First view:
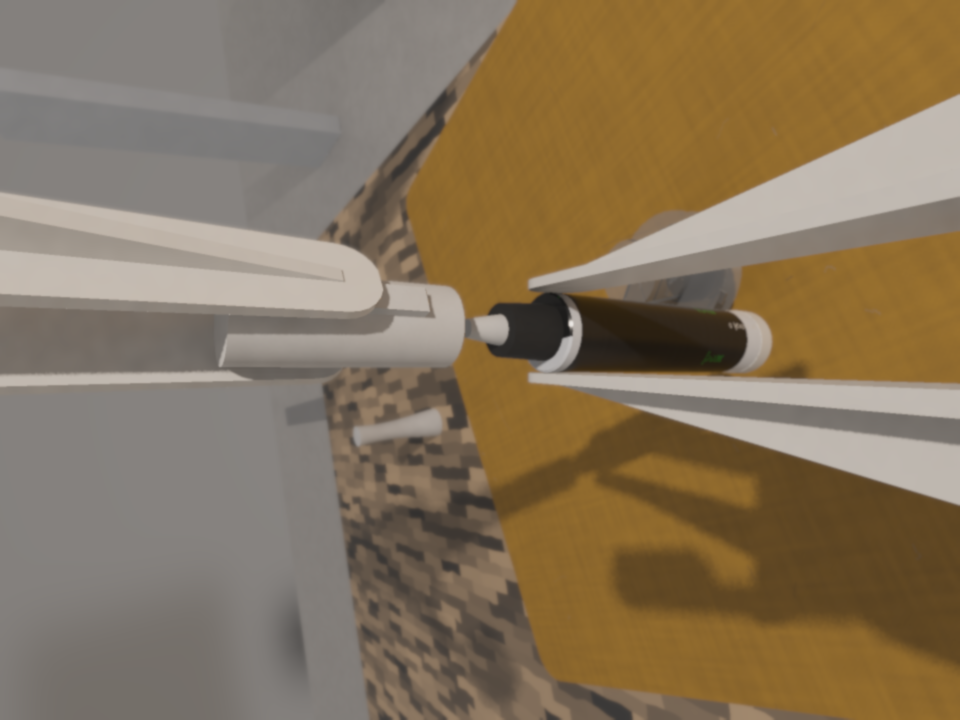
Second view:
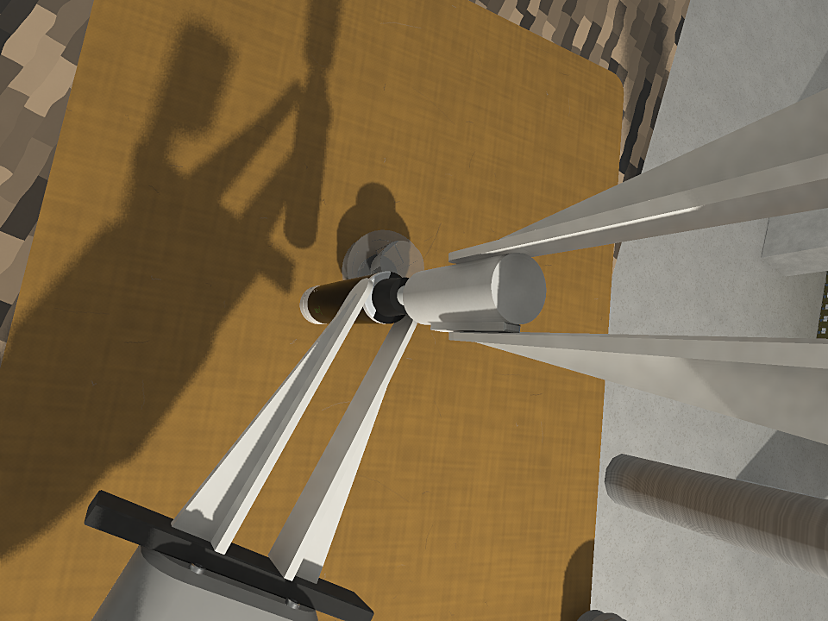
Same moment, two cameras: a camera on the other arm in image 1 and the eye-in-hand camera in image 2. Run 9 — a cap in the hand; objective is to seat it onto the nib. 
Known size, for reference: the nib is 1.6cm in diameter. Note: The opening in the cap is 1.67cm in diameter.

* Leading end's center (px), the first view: (444, 327)
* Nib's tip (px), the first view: (466, 328)
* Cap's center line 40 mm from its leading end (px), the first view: (270, 318)
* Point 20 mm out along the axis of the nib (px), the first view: (392, 324)
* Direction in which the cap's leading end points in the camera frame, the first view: [0.84, 0.01, 0.54]
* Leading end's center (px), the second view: (426, 297)
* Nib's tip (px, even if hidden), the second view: (418, 294)
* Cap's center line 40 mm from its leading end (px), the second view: (498, 290)
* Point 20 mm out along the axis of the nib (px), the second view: (448, 291)
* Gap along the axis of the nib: 7.4 mm
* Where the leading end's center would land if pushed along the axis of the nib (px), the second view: (415, 298)
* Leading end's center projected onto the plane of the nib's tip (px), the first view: (470, 328)

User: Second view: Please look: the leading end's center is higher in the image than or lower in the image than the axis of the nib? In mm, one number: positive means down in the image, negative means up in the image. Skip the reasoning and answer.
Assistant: 1.5

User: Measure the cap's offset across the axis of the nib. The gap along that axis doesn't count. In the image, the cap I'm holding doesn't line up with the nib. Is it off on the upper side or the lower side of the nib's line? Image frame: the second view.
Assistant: lower

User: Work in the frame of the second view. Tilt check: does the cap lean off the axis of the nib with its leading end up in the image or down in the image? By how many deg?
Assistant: 0 deg

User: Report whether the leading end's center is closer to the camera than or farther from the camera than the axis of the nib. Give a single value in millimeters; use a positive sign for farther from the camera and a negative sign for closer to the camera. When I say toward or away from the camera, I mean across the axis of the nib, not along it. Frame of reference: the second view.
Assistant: -1.4

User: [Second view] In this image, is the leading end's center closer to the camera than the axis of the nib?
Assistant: Yes

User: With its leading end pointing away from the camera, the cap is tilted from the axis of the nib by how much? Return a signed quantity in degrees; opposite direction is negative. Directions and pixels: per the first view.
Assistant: 0
